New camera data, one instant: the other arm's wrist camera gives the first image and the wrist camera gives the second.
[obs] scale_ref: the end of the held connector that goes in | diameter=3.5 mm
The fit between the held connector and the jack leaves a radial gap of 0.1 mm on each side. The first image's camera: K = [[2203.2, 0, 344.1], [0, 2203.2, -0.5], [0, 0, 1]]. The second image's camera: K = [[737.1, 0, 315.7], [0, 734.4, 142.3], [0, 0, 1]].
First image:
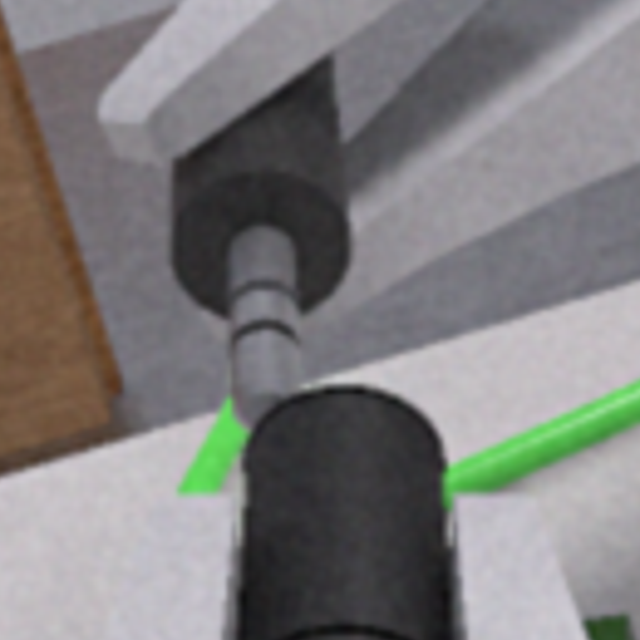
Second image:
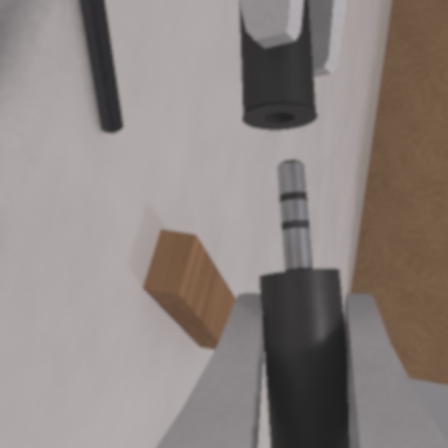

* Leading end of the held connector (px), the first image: x=267, y=412
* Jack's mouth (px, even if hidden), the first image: x=344, y=467
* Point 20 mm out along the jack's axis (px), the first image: x=344, y=228
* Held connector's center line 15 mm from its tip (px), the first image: x=260, y=239
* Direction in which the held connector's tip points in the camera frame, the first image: [0.05, 0.45, -0.89]
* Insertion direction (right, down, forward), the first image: [0.00, 0.45, -0.89]
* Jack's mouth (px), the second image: x=279, y=117
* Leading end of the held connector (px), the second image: x=290, y=161
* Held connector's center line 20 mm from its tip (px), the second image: x=303, y=324
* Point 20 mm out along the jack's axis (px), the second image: x=288, y=280
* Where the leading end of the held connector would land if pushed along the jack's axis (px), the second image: x=288, y=126
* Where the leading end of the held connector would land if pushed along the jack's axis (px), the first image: x=264, y=476

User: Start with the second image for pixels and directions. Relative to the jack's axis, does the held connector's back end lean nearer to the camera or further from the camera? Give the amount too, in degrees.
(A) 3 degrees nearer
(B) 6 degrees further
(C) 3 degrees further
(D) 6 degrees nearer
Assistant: C

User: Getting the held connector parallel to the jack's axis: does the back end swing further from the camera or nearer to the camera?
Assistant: Nearer

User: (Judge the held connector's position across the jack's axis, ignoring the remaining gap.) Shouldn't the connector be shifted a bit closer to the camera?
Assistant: Yes

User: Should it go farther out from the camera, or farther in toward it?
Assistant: Farther in toward the camera, 4 mm.

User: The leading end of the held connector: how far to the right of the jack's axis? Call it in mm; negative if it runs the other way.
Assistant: 1
